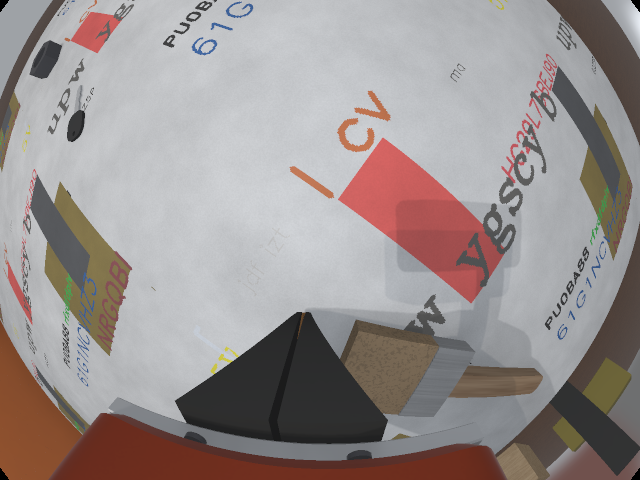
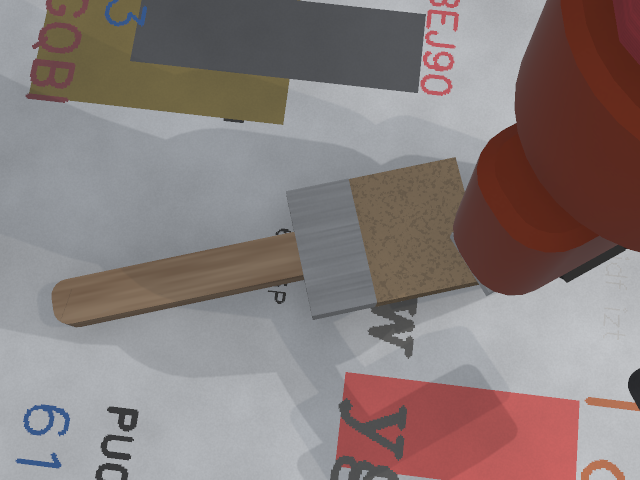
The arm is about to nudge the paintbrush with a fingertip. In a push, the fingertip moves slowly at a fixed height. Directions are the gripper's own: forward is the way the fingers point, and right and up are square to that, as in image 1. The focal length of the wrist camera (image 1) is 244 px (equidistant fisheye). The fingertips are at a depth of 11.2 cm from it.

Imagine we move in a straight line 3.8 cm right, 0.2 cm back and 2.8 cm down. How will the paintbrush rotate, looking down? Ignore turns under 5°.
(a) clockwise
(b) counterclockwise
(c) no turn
c
